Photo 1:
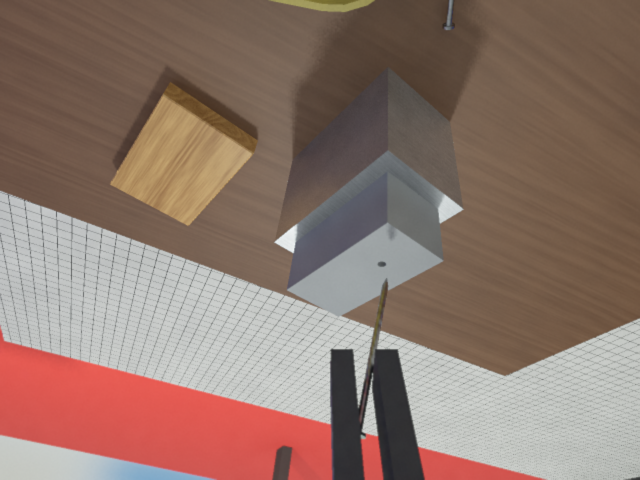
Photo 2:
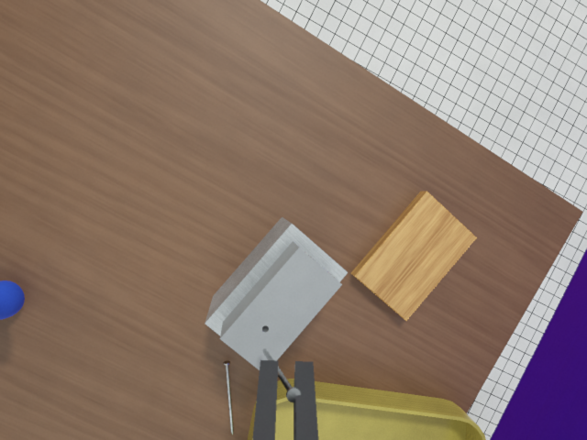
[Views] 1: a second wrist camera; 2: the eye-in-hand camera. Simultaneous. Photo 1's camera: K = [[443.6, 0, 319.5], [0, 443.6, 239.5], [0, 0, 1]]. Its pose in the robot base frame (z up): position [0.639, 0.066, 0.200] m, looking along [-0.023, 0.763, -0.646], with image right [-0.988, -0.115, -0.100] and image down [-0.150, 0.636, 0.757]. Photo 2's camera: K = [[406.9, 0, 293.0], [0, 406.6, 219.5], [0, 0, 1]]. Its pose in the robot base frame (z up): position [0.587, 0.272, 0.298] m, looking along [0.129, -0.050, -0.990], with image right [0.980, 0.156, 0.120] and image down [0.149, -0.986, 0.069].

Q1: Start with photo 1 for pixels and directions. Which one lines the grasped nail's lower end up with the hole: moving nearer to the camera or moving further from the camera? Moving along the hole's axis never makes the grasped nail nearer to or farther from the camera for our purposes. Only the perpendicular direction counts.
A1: further
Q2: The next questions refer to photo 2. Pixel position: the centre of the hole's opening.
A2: (265, 329)
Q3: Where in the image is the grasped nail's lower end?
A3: (263, 348)
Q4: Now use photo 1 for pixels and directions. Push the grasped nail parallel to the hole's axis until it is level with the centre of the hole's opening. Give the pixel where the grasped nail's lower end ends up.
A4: (386, 254)
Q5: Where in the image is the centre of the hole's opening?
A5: (381, 264)
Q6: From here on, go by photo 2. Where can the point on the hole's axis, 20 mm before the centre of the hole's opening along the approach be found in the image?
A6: (267, 343)
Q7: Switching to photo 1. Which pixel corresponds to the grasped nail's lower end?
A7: (386, 278)
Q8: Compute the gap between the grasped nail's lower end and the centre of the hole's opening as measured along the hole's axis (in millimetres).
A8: 11.0 mm
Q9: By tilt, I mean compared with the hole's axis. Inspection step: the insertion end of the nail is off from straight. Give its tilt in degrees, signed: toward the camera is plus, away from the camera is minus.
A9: 4°
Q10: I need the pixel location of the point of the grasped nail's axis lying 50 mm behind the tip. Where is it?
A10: (361, 414)
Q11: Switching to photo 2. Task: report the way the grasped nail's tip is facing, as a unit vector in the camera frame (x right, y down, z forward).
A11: [-0.26, 0.01, 0.96]
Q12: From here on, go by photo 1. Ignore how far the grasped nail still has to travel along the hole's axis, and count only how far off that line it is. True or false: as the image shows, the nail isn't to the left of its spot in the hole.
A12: True
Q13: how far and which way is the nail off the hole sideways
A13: 1.9 mm right
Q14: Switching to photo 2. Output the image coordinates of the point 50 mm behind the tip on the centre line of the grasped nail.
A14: (289, 388)
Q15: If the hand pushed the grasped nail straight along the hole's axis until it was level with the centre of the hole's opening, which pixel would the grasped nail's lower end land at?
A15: (262, 340)
